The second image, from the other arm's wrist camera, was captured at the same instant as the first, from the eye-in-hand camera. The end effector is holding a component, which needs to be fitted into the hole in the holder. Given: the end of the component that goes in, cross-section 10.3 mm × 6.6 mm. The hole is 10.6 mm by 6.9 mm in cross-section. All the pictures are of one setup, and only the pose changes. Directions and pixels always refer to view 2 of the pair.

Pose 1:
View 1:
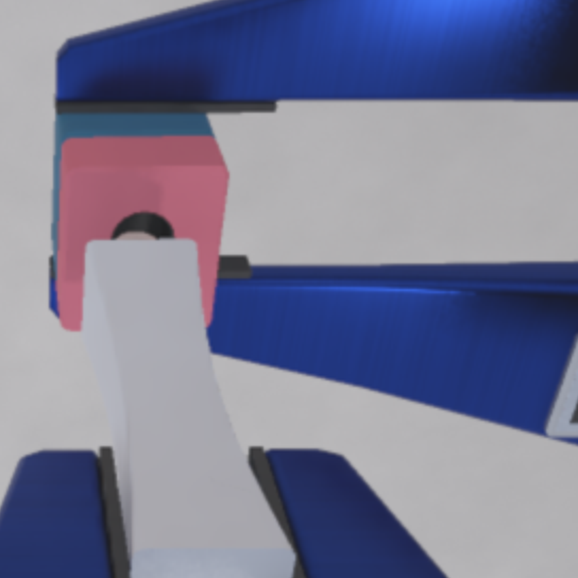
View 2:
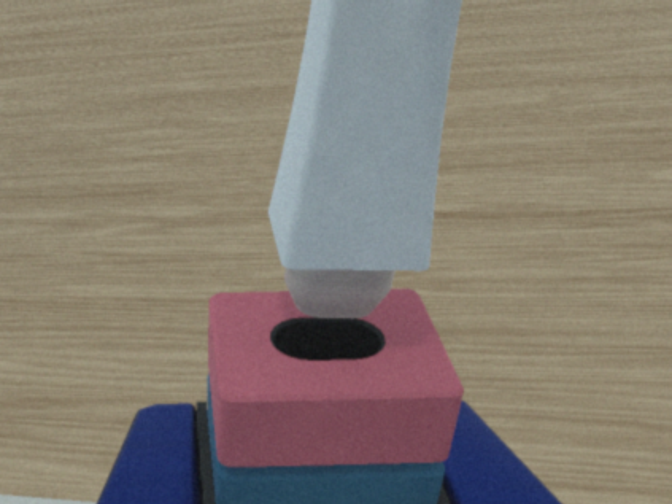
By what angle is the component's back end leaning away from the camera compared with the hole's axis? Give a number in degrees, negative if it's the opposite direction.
1
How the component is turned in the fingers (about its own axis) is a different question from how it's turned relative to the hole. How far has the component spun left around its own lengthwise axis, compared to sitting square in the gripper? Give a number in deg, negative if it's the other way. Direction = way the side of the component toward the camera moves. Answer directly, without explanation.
0
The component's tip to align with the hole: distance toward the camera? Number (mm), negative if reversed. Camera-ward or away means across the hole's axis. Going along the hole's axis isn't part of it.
2
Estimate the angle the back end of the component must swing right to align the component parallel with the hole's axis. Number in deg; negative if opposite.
-2
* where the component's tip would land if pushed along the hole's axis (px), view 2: (331, 328)
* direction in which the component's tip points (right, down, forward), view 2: [-0.02, 0.80, 0.60]

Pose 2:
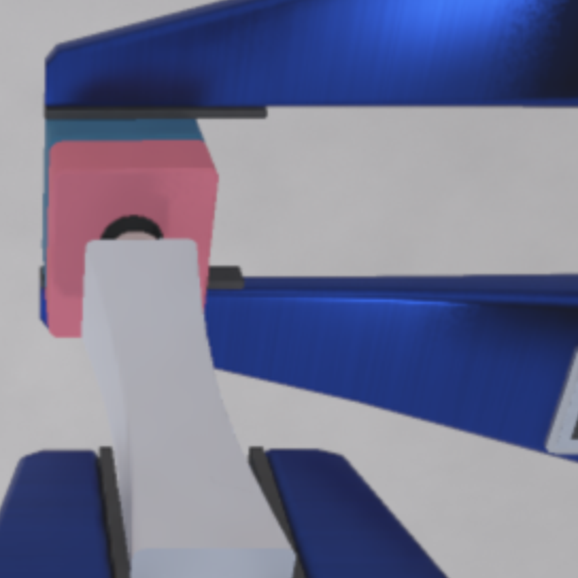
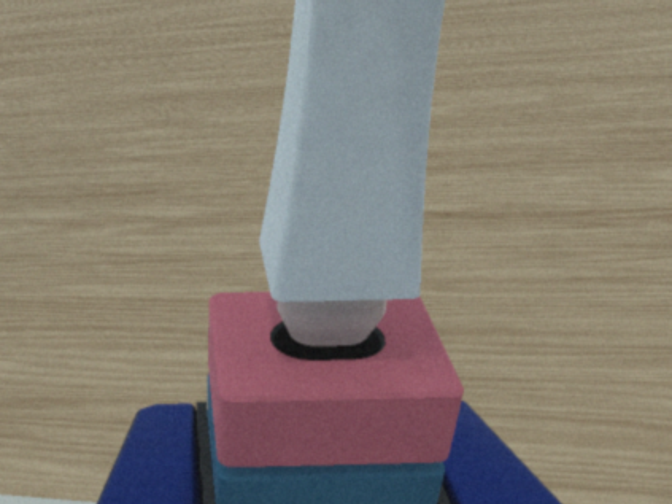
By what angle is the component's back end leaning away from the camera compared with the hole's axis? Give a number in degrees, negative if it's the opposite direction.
0
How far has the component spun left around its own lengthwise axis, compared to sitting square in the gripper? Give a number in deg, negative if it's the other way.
0
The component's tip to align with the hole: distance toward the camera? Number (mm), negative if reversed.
0
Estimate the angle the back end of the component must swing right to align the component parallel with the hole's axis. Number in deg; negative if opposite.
0
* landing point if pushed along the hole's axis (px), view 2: (327, 337)
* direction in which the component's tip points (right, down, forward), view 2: [0.02, 0.80, 0.60]

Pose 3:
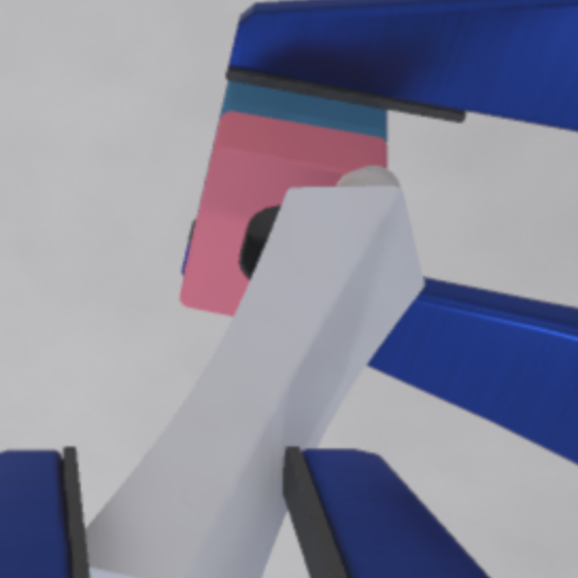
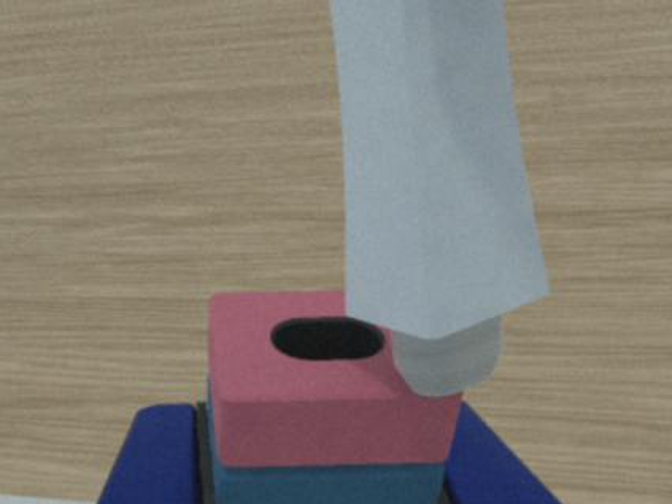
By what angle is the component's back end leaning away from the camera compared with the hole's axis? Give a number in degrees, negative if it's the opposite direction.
12
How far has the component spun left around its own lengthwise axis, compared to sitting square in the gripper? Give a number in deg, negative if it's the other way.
-26
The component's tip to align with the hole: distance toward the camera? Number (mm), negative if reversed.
-5
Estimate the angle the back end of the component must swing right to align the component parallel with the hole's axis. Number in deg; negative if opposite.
15
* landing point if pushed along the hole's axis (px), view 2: (449, 388)
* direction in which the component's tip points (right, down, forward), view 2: [0.21, 0.91, 0.35]
